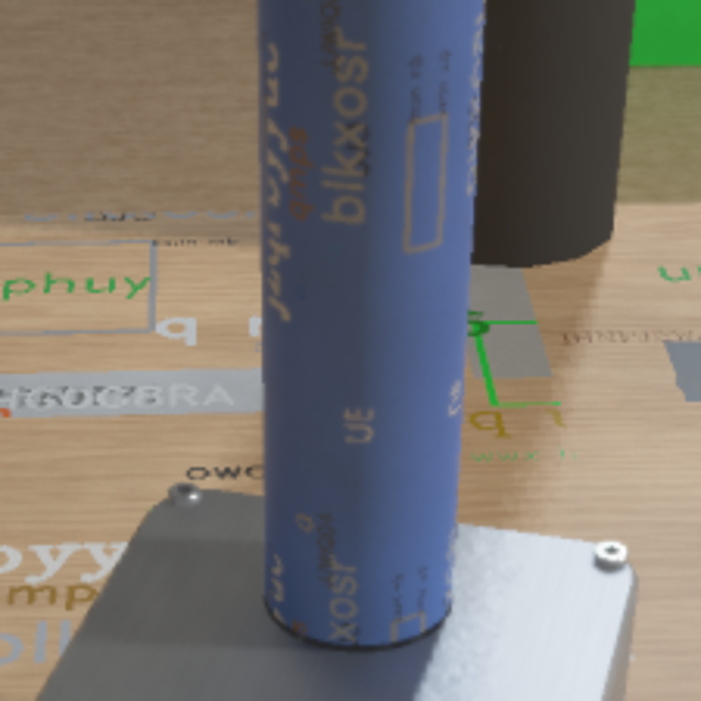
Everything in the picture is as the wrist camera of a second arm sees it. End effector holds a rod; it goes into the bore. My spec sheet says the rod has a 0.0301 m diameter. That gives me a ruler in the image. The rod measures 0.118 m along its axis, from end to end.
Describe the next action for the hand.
It's lined up and straight, so guide it straight in.
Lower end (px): (358, 590)
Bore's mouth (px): (358, 597)
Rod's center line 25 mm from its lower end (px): (361, 454)
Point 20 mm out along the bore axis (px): (360, 490)
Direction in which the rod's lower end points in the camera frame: [-0.01, 0.76, 0.64]
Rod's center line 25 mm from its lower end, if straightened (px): (361, 454)
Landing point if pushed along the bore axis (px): (358, 597)
